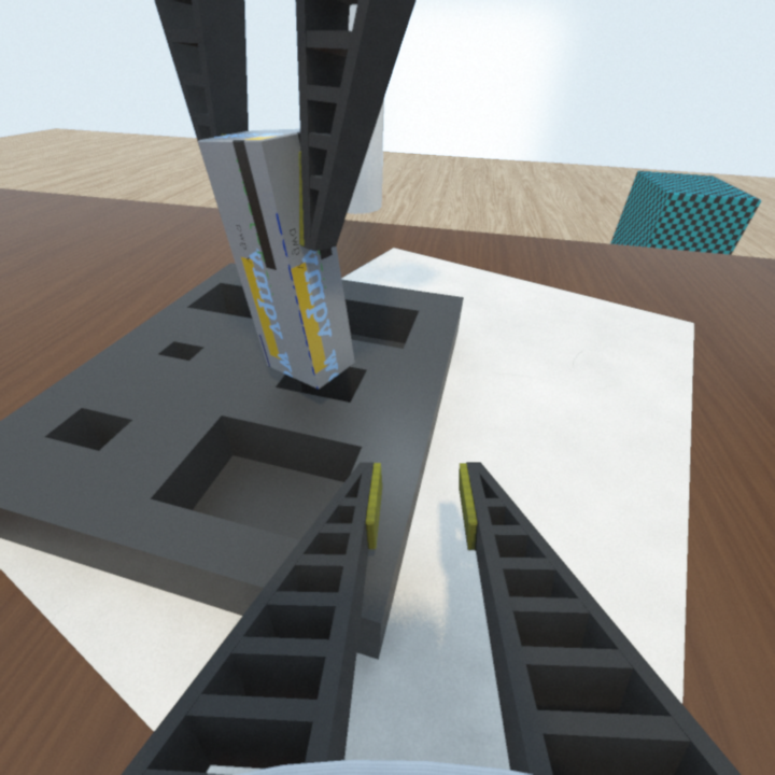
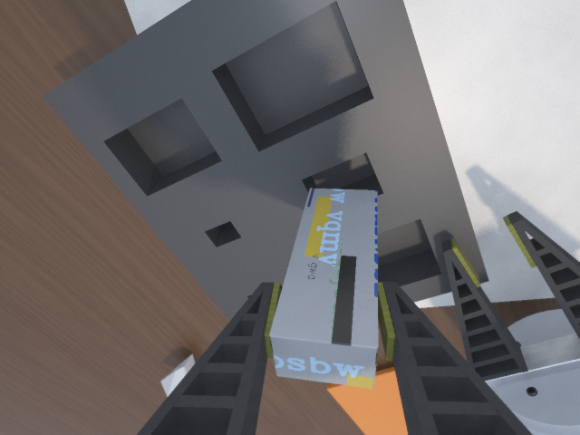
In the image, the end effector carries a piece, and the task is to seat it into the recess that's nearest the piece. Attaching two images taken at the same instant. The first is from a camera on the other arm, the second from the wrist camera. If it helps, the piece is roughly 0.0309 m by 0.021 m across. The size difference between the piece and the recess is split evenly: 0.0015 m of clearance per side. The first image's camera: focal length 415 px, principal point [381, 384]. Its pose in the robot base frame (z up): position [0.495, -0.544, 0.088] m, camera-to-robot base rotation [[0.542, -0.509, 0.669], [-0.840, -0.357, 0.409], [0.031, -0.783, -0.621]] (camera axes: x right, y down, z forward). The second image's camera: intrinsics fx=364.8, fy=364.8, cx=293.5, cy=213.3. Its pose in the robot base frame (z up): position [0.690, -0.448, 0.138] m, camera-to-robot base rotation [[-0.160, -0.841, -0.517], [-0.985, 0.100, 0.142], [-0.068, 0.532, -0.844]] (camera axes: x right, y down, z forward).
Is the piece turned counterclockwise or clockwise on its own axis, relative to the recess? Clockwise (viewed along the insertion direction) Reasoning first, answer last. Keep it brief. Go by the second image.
Across its tip, its midline runs from [311, 206] to [375, 208]
Matched to the recess, that would run from [314, 216] to [373, 198]
So it's rolled about 23° clockwise
Answer: clockwise

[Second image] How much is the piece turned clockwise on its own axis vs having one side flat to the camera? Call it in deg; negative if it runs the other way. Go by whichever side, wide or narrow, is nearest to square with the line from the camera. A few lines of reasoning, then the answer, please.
Across its tip, its midline runs from [311, 206] to [375, 208]
Square to the camera, that would run from [311, 203] to [375, 211]
So it's rolled about 6° counterclockwise
Answer: -6

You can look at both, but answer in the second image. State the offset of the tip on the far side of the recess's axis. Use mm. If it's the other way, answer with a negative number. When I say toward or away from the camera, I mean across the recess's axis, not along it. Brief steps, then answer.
The second image: tip at [342, 207], recess at [342, 186]
The first image: tip at [310, 364], recess at [322, 378]
Let g be the gap along the axis, d the offset away from the second image's camera, and s the offset to the right in the second image
s ≈ -0.8 mm
In the second image it looks 10.0 mm out along the axis: 0.47 g + 0.88 d = 10.0
In the first image it looks 6.0 mm out along the axis: 0.79 g - 0.45 d - 0.41 s = 6.0
Solving: g = 10.5 mm, d = 5.8 mm
Answer: 5.8

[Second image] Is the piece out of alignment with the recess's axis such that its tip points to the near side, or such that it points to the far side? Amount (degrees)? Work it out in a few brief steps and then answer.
If it were straight, the piece would be seen about 31° from end-on
It's seen about 34° from end-on
Its back end leans 34 - 31 = 3° to the far side, so its tip points to the near side
Answer: near side, 3 degrees

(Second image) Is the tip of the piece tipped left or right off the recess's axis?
right
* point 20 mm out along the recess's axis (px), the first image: [319, 339]
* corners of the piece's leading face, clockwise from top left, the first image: [267, 366], [303, 343], [354, 363], [318, 389]
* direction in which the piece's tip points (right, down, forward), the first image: [0.09, 0.80, 0.60]
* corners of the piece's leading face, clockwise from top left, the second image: [310, 187], [377, 189], [374, 226], [312, 223]
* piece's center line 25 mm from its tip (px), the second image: [338, 240]
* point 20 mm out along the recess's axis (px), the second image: [344, 207]
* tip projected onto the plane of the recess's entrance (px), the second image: [342, 196]
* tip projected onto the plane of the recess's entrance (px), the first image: [312, 384]
